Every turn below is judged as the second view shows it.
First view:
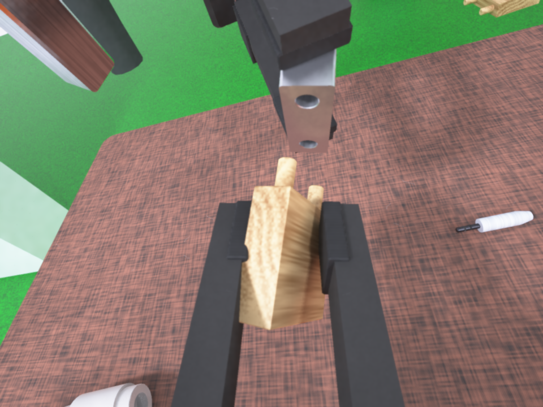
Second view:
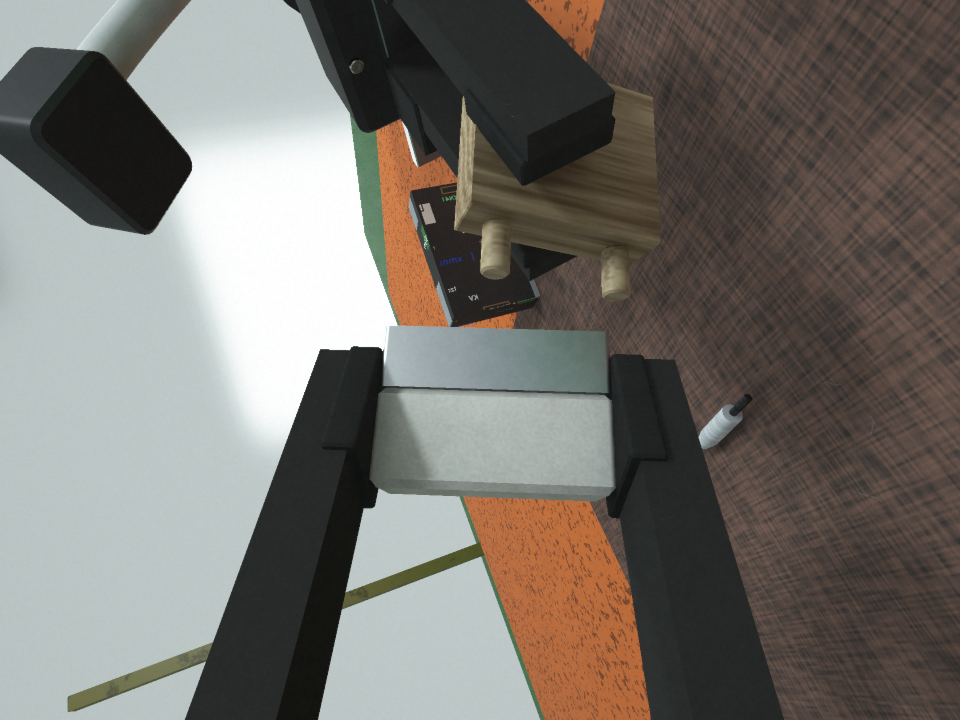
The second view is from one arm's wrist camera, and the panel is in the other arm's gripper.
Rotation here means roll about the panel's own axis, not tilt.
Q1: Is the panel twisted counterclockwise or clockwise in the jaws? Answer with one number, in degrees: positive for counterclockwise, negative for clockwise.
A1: -25
